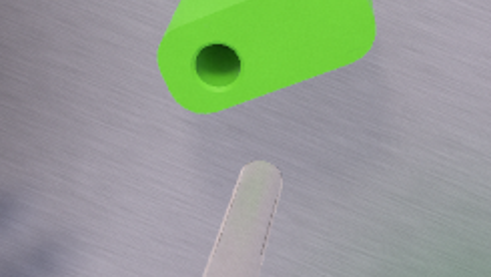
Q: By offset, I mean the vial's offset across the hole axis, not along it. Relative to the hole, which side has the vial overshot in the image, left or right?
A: Right
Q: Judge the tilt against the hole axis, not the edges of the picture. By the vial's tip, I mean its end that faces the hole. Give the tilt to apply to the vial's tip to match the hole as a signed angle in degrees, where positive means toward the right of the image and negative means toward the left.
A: -5°
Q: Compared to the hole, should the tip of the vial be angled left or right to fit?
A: Left.
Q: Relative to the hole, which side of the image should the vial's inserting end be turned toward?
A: Left
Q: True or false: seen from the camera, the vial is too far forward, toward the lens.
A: False
